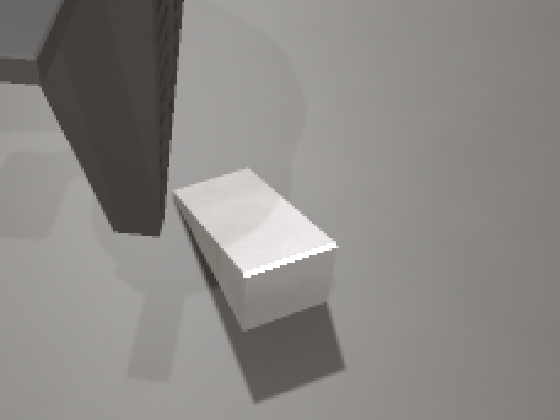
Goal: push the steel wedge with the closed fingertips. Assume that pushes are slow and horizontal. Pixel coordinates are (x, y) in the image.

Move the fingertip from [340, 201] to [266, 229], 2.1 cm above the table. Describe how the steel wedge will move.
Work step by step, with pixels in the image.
In the image, it goes mostly left.
The center of mass is at [257, 246]. Projected to the push's height, it's at [258, 231].
The push's line passes through the center of mass.
Pushing left, through the center of mass, slides it with almost no turn.
Answer: It slides along with almost no turn.
